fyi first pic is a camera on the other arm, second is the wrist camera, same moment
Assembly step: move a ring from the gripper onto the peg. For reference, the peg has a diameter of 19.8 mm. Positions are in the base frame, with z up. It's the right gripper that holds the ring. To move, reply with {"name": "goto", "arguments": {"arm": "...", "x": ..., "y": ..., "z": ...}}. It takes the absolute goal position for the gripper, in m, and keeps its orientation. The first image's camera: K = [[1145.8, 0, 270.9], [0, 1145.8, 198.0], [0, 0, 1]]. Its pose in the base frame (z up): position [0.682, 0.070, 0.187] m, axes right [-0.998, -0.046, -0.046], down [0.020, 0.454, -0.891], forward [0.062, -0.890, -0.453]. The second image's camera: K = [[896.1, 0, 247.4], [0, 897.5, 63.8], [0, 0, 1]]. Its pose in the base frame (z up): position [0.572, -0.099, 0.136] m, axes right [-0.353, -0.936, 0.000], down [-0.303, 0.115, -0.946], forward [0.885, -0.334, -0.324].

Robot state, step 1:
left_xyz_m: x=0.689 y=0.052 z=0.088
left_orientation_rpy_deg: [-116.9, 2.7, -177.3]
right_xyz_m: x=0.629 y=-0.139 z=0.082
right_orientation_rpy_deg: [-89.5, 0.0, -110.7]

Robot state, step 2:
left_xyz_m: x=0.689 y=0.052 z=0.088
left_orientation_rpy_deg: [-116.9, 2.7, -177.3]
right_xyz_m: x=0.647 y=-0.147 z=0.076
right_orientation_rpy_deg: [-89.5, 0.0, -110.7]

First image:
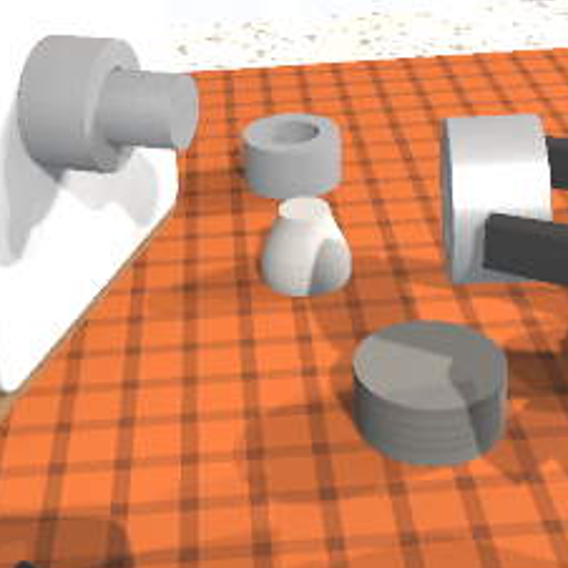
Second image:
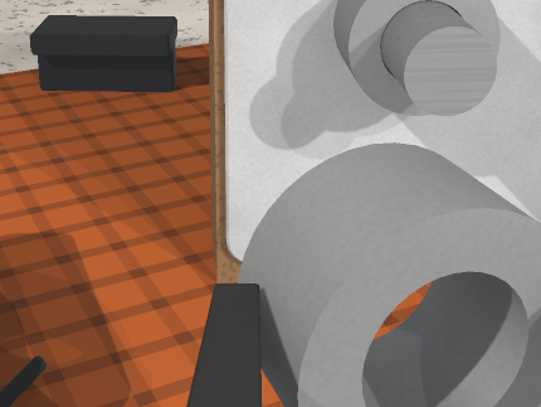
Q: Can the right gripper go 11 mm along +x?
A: {"name": "goto", "arguments": {"arm": "right", "x": 0.658, "y": -0.147, "z": 0.076}}
